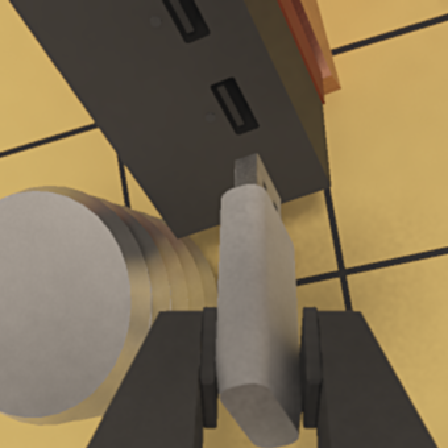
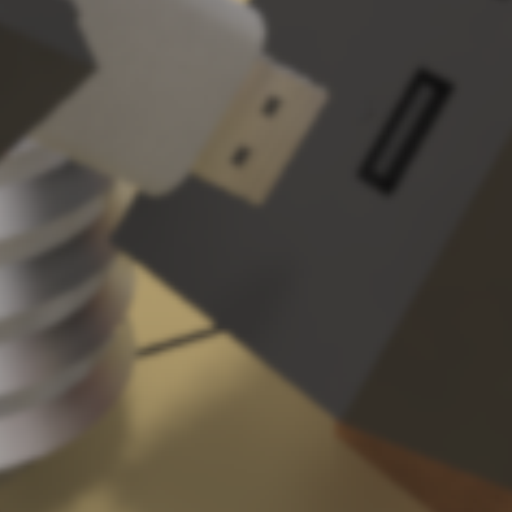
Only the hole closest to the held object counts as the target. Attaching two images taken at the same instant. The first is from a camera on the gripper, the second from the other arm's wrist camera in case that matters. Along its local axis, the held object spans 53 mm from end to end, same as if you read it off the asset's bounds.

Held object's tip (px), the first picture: (258, 180)
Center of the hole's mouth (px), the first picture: (235, 107)
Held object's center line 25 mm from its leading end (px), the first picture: (259, 276)
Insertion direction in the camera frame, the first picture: [0.00, -0.75, 0.66]
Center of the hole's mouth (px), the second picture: (404, 131)
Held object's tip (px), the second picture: (280, 140)
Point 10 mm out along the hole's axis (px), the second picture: (342, 98)
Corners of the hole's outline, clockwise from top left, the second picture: (419, 64), (457, 85), (390, 199), (353, 176)
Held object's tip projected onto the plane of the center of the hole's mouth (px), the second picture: (388, 194)
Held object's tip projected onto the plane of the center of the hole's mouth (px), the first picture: (257, 126)
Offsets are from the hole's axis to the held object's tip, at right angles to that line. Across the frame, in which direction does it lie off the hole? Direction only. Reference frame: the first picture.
right
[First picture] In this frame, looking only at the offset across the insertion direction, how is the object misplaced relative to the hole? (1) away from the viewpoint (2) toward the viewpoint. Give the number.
1
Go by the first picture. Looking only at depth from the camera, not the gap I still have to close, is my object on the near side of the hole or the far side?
It's on the far side.
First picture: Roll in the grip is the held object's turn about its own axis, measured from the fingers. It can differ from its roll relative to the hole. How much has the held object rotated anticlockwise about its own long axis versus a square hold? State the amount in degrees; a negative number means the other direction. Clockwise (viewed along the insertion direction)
+22.3
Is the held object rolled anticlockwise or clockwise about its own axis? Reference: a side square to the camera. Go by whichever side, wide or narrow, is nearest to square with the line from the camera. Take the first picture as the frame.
Anticlockwise
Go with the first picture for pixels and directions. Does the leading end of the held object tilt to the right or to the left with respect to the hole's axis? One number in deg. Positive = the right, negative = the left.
0.0
